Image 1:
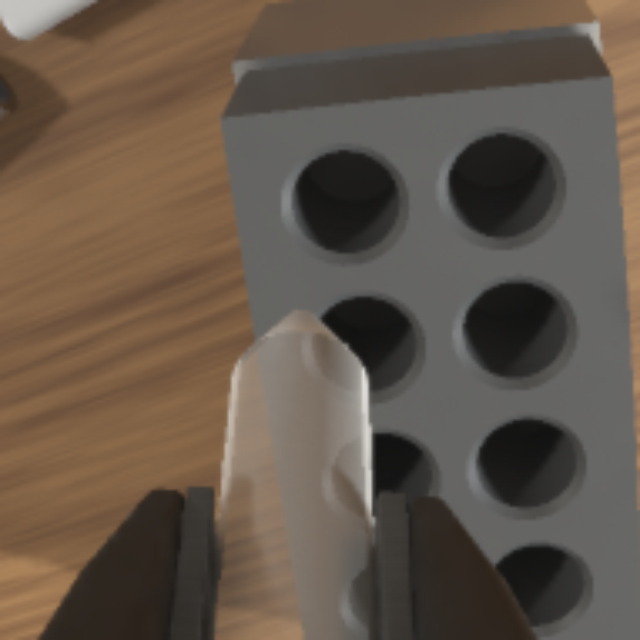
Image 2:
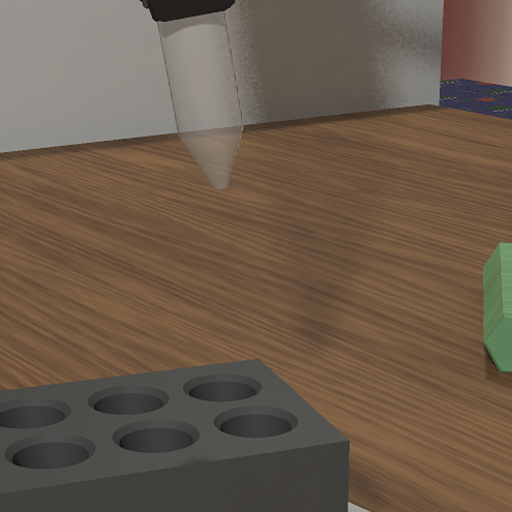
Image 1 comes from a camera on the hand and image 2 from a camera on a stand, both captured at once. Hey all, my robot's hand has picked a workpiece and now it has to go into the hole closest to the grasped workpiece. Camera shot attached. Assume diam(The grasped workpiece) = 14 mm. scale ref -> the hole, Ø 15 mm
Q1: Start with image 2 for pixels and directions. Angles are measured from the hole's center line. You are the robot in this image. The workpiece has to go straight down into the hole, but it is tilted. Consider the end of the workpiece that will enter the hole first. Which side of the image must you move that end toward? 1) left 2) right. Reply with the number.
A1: 1

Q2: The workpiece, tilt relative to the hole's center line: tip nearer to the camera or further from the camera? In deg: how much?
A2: 5 deg further

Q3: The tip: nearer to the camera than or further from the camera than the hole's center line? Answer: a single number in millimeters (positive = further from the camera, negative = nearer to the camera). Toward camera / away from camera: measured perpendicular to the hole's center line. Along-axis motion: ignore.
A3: 2.7

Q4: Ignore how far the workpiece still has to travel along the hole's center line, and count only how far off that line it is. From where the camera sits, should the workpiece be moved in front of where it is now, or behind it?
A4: in front
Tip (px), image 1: x=301, y=323
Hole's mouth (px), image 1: x=345, y=205
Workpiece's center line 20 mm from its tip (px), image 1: x=298, y=430
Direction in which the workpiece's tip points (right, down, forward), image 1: [0.01, -0.51, 0.86]
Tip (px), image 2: x=221, y=186
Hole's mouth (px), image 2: x=222, y=387
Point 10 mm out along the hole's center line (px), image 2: x=222, y=345
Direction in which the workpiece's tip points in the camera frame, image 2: [0.14, 0.89, 0.43]
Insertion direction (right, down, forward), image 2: [-0.01, 0.94, 0.34]
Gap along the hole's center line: 45.0 mm
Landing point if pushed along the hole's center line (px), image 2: x=223, y=383
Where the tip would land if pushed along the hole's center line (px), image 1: x=326, y=200

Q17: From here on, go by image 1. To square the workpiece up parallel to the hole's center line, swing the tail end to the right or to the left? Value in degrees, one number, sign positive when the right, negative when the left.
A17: -5

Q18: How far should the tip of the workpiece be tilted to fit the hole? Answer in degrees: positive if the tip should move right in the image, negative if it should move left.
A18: +5°

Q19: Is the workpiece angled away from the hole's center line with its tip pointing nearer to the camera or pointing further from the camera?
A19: Nearer

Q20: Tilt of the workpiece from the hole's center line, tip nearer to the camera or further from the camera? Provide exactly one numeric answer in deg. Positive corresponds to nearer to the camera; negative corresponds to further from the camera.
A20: 9
